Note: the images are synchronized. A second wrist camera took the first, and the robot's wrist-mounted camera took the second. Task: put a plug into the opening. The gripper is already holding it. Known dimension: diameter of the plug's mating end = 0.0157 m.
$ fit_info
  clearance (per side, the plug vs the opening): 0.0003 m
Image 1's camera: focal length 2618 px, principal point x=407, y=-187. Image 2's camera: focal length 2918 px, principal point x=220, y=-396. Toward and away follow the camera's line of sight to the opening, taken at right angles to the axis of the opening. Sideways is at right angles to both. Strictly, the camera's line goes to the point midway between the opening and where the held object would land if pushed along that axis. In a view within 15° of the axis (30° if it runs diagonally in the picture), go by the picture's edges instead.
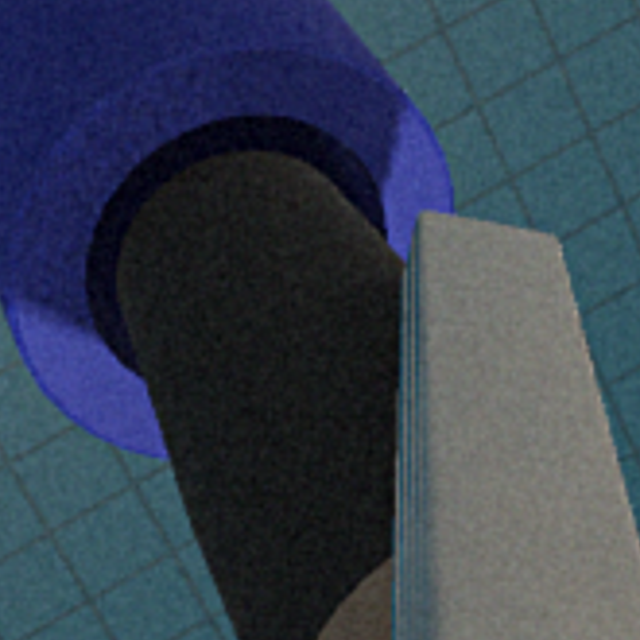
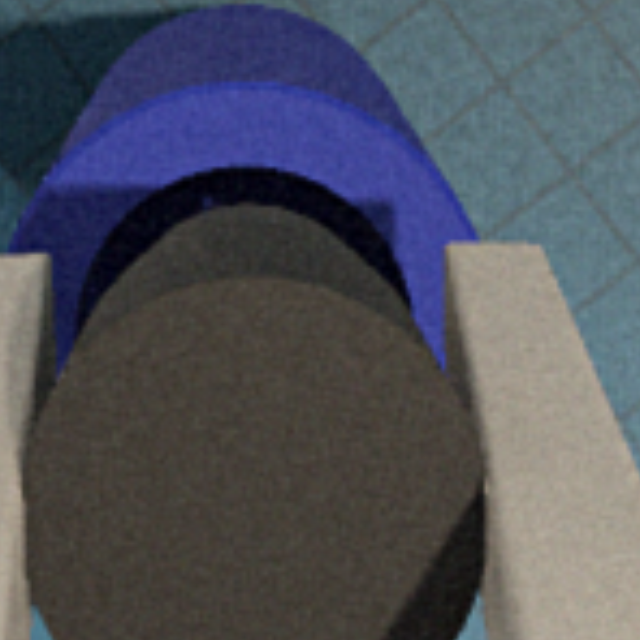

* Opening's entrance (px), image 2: x=244, y=336
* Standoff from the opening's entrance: 0 mm
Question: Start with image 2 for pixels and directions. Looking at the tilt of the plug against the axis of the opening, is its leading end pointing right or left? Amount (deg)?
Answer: 0°
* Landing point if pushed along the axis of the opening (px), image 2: x=249, y=339
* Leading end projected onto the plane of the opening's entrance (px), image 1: x=236, y=262
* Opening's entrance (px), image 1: x=239, y=258
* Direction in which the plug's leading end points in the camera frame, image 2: [0.01, 0.09, 1.00]
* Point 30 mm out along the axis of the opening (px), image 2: x=247, y=467
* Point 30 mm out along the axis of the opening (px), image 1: x=431, y=581
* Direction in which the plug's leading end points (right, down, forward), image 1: [-0.33, -0.30, 0.89]
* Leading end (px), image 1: x=236, y=263
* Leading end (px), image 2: x=249, y=339
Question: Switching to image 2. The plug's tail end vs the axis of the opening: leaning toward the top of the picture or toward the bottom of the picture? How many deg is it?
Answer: 0°
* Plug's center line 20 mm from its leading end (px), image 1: x=355, y=464
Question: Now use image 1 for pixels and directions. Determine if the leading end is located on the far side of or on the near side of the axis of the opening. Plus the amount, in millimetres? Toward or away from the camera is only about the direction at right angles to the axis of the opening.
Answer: 0 mm
